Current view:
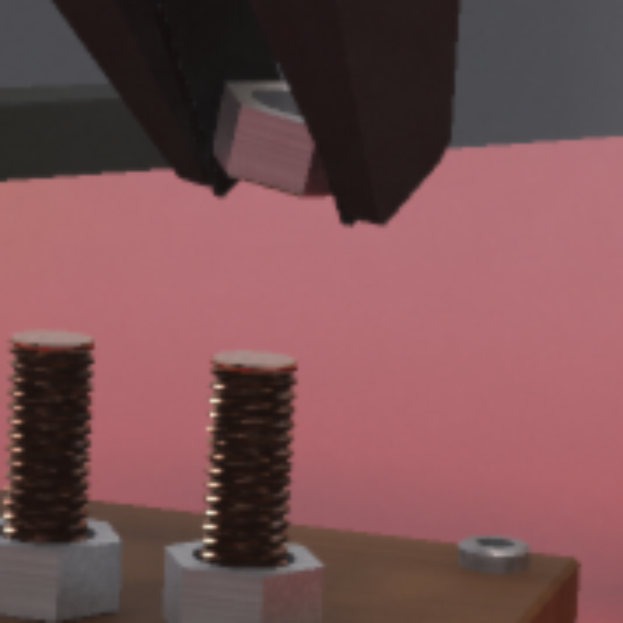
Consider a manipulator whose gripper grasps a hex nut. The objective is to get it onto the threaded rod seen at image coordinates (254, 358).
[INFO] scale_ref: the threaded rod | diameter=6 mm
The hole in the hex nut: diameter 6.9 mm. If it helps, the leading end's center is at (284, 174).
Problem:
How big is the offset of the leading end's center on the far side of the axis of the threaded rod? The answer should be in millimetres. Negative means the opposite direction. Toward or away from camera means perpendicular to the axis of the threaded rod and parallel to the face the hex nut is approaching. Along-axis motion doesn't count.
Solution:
+12

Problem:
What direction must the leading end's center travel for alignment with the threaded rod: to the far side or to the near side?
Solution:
near side

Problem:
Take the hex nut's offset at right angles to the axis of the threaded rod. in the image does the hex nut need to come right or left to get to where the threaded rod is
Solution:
left

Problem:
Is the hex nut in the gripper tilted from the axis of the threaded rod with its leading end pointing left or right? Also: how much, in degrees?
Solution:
10 deg left

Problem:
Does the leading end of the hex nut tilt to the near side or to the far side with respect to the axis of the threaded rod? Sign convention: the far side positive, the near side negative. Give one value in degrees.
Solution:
+8

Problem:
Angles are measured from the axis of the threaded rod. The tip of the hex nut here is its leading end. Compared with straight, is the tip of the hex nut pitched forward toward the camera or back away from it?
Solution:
The tip is pitched back away from the camera.

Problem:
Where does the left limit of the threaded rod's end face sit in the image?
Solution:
(210, 356)

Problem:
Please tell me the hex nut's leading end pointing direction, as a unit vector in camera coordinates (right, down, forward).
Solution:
[-0.21, 0.93, 0.32]

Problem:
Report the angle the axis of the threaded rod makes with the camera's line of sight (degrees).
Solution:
80

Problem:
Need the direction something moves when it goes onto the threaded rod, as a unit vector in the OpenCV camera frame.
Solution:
[-0.04, 0.98, 0.18]

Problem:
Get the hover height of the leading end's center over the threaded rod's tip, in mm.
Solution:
11

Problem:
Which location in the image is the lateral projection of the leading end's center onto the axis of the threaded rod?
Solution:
(262, 195)

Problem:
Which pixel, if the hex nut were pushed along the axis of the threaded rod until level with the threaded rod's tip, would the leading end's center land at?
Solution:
(276, 328)

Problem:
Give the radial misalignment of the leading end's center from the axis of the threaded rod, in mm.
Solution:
12
